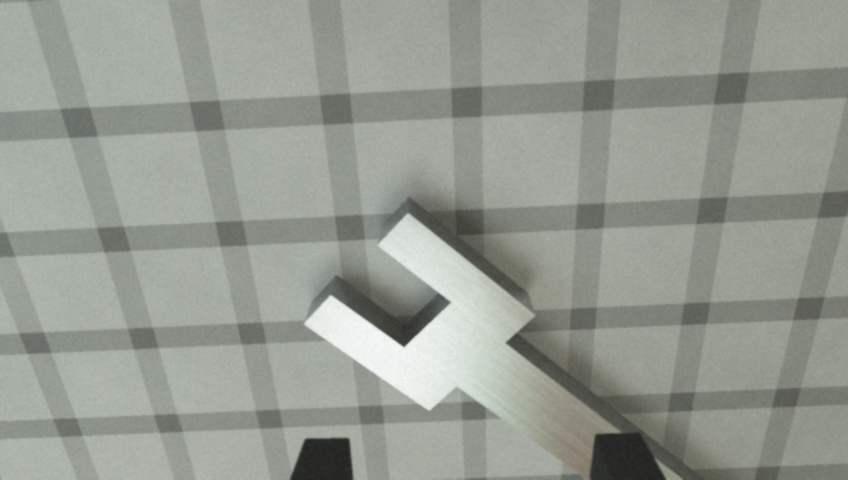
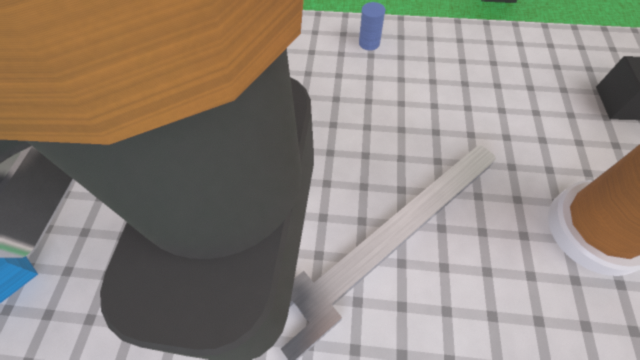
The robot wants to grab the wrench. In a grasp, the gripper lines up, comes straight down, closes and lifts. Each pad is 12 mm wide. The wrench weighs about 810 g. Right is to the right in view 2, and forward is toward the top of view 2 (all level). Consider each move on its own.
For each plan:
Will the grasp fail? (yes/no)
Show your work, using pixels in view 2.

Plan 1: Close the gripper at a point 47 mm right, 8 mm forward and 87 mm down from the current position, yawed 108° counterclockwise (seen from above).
Open fingertips: (310, 295) and (363, 286)
Their height above the table: 3 mm
Way in: a finger hits the wrench at (307, 286).
Answer: yes

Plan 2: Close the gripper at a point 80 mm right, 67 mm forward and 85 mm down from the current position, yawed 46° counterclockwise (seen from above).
Open fingertips: (353, 210) and (386, 246)
Their height above the table: 4 mm
Way in: a finger hits the wrench at (389, 253).
Answer: yes
